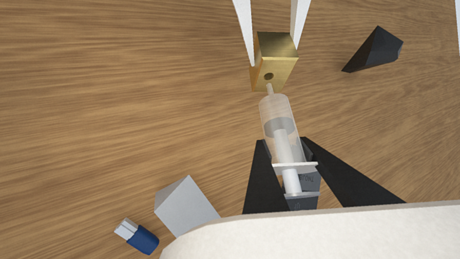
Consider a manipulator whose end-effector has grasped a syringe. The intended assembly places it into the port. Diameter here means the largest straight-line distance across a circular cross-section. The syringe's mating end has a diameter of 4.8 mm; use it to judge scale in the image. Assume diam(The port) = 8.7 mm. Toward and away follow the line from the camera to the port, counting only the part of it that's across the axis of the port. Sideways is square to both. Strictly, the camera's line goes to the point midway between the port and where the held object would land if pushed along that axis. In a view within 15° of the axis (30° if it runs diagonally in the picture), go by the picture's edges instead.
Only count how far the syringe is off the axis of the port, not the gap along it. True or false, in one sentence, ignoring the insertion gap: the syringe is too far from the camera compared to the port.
False, it is not too far from the camera.

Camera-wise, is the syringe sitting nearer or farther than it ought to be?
nearer

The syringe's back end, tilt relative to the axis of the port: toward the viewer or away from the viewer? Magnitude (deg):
Toward, 1.1°

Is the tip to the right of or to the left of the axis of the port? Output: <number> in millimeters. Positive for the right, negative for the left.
-1.2

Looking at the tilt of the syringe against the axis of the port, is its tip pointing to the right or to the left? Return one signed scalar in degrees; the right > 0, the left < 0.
-1.2

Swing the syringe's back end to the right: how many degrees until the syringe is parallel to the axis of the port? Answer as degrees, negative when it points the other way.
-1.2
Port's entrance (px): (268, 76)
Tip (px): (268, 84)
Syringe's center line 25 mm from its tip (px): (274, 110)
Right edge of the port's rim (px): (273, 75)
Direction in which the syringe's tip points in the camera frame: [-0.06, -0.88, 0.46]
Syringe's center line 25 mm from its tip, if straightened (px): (274, 110)
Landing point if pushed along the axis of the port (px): (266, 73)
